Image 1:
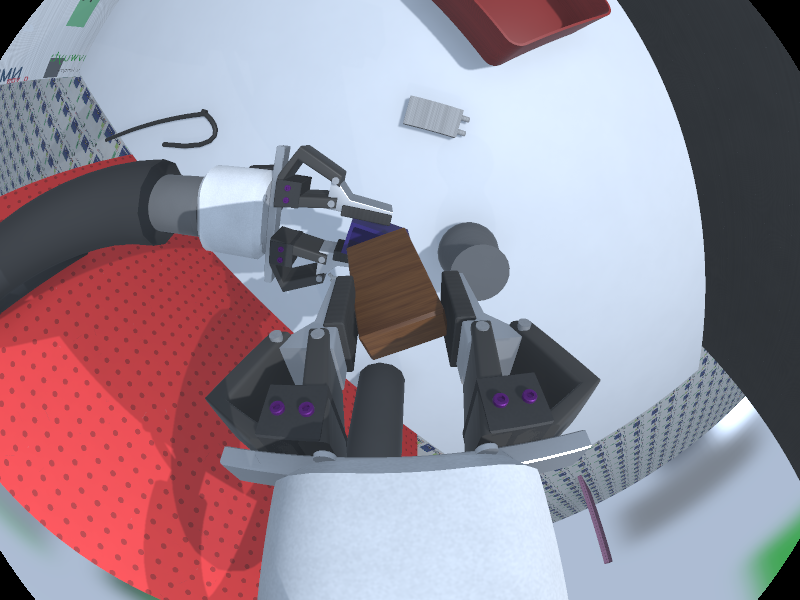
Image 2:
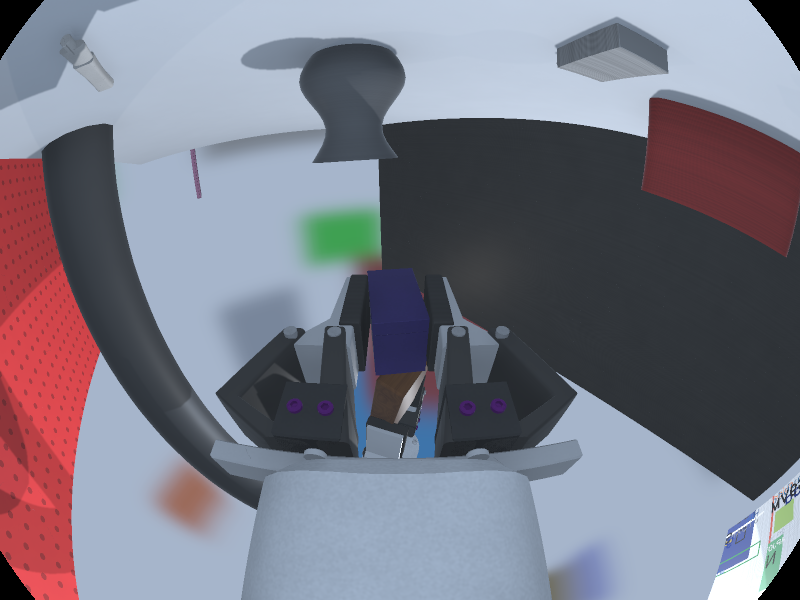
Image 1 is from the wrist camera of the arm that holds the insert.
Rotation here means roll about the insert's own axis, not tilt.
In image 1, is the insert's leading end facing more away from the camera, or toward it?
Away
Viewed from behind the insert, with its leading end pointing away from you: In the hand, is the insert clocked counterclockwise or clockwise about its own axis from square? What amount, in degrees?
Counterclockwise, 13 degrees
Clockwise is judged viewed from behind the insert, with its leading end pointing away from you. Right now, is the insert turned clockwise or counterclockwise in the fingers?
Counterclockwise
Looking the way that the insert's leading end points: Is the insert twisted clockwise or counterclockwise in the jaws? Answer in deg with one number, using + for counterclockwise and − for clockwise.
13
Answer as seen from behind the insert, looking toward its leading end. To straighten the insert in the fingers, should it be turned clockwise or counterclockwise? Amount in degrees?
Clockwise, 13 degrees
